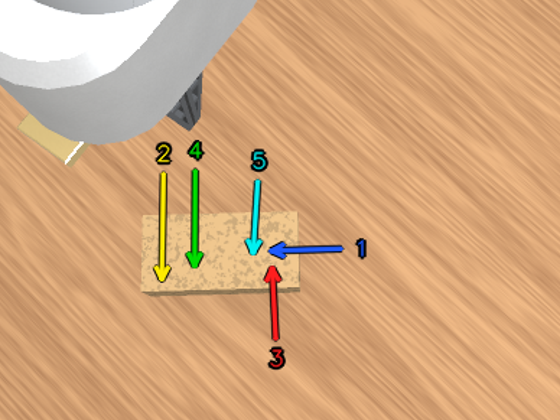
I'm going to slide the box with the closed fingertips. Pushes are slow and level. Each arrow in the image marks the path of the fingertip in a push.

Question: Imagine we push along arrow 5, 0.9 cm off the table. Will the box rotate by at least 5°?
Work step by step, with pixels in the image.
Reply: The push goes from (257, 181) to (253, 252).
In the image, it goes mostly down.
The center of mass is at (222, 254).
The push's line passes right of the center of mass.
Pushing down, right of the center of mass, turns it clockwise.
Answer: Yes.
